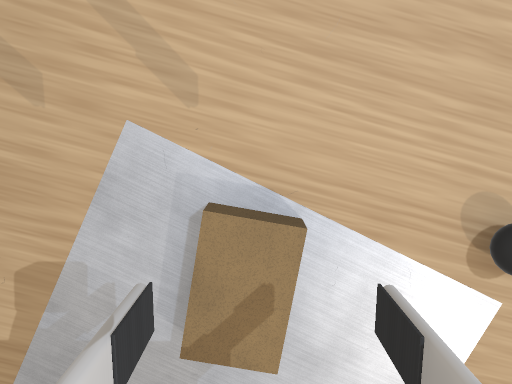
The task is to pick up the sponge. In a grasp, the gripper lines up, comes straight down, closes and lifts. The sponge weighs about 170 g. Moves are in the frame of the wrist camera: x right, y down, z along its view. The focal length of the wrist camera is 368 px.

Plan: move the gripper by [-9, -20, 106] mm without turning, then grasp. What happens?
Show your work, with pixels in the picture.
Open fingertips: [184, 229] and [312, 230]
Their height above the table: 14 mm
Way in: clear.
The fingers overlap it by 16 mm from their tips.
Width at the pads: 70 mm
Once gripped, the pads press on it about 5° from head-on.
Weight: about 170 g
Center of mass: [242, 286], 43 mm horizontally from the middle of where it's gripped
The pads can hold that.
Answer: It's held firmly, and lifts cleanly.
